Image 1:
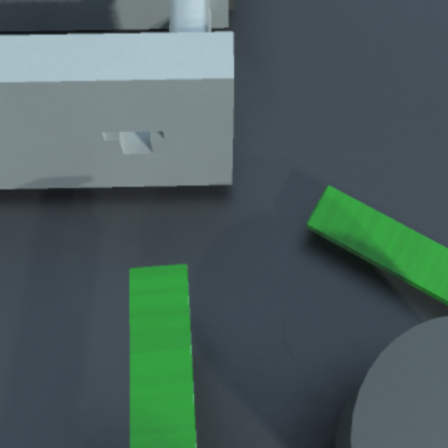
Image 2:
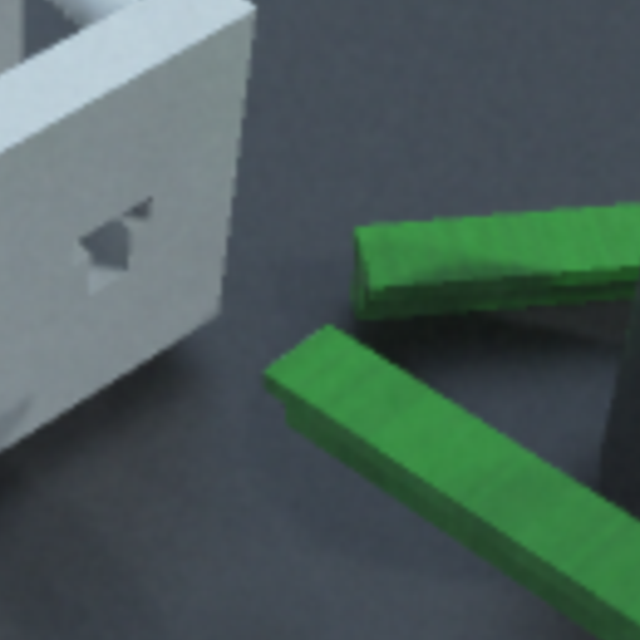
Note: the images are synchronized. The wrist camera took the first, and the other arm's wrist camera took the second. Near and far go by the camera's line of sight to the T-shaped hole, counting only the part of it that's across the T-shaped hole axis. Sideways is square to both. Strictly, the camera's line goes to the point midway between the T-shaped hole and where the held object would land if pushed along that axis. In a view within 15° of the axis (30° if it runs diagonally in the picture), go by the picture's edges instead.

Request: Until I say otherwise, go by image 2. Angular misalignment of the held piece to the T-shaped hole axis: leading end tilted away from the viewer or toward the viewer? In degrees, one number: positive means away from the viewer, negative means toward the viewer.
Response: 8

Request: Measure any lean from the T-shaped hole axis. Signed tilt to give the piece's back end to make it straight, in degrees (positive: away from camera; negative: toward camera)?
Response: +8°

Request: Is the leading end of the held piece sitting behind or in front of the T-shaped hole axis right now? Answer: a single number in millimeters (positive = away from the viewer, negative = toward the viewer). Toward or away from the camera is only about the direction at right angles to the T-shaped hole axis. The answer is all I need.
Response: 2.5

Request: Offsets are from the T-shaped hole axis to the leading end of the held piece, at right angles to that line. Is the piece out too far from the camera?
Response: Yes

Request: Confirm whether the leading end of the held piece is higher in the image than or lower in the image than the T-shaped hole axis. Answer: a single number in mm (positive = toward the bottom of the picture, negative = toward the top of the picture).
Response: -2.8

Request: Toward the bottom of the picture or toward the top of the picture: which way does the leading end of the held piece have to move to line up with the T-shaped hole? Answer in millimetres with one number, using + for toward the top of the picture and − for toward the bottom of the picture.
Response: -2.8

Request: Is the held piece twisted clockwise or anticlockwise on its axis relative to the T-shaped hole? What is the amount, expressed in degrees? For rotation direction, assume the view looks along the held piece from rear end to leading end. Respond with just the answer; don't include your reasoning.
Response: 0 degrees

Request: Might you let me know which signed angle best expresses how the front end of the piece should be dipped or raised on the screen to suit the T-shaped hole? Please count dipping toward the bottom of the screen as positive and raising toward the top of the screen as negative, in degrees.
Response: -8°

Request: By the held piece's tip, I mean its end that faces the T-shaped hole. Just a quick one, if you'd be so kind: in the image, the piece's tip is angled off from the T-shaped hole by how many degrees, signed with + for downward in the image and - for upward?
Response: +8°
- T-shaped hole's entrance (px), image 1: (135, 143)
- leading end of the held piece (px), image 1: (160, 276)
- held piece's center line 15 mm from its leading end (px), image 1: (163, 396)
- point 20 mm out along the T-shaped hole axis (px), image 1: (130, 289)
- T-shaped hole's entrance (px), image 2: (110, 252)
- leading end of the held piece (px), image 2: (295, 378)
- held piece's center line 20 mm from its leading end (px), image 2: (495, 512)
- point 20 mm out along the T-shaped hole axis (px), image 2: (276, 411)
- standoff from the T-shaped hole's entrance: 18.2 mm
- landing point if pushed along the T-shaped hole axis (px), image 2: (144, 237)
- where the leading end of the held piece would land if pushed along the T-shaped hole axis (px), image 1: (162, 144)

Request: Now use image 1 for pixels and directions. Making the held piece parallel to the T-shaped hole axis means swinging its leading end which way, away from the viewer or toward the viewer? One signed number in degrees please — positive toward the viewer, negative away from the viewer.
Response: 11

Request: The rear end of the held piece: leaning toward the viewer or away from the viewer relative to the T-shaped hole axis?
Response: toward
